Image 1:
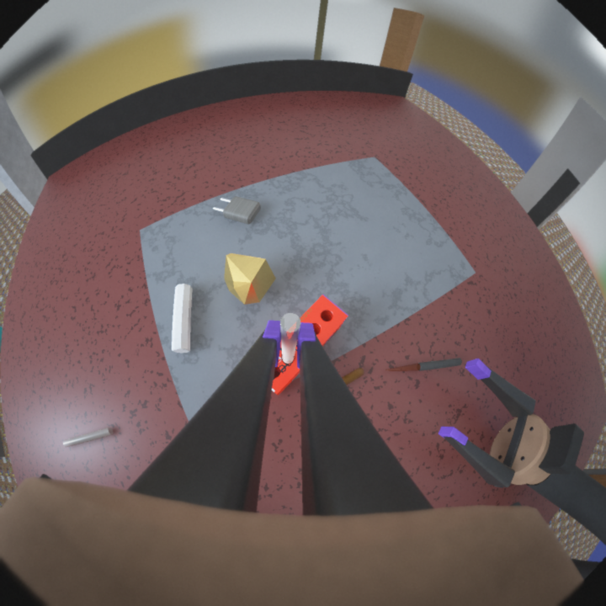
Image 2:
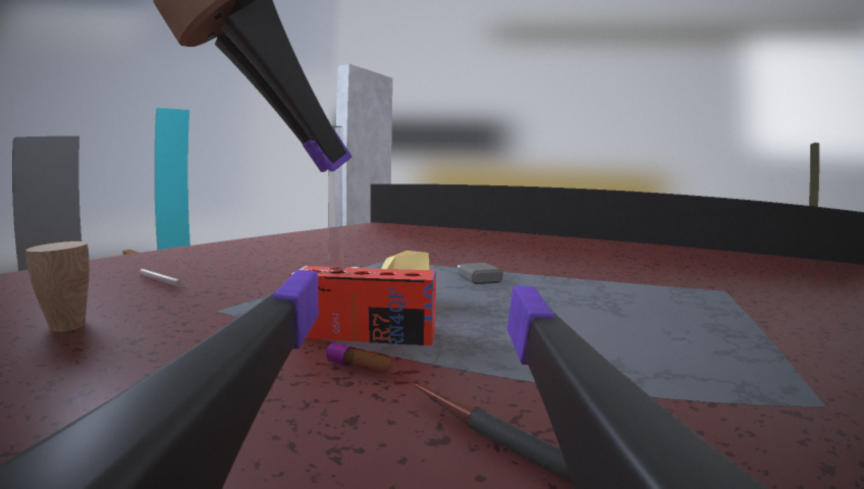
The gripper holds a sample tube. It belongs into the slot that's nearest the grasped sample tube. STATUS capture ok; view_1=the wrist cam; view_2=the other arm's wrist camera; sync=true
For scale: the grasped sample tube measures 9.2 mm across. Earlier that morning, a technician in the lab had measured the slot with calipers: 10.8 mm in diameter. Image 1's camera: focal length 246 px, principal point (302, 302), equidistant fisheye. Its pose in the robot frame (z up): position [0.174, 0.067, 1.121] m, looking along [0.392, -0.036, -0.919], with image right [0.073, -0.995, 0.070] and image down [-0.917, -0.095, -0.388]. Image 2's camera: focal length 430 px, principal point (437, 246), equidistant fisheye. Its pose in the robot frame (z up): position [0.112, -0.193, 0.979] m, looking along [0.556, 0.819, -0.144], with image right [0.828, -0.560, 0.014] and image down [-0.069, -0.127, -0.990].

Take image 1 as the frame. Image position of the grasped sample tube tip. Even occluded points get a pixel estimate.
(288, 358)
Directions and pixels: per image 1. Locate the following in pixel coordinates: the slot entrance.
(287, 356)
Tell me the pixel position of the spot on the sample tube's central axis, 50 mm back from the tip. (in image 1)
(289, 343)
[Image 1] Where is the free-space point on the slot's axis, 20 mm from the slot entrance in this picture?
(288, 352)
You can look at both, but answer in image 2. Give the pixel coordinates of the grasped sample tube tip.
(336, 268)
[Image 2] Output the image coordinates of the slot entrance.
(337, 271)
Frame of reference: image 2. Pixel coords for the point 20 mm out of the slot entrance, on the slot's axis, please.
(337, 241)
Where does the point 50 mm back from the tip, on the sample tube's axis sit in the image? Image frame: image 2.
(335, 191)
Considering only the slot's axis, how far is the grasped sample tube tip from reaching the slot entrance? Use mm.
2.4 mm
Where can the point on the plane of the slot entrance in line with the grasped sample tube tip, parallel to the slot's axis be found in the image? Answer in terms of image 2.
(336, 272)
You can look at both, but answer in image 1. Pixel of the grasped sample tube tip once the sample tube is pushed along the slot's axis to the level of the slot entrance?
(288, 358)
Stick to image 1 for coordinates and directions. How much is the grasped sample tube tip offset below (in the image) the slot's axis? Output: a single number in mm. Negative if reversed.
1.3
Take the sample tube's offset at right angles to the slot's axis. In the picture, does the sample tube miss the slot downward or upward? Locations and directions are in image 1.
It misses downward in the picture.
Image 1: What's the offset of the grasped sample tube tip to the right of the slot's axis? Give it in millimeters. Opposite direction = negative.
0.1
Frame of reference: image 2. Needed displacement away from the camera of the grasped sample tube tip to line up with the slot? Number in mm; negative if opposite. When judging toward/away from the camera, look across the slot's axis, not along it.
0.6
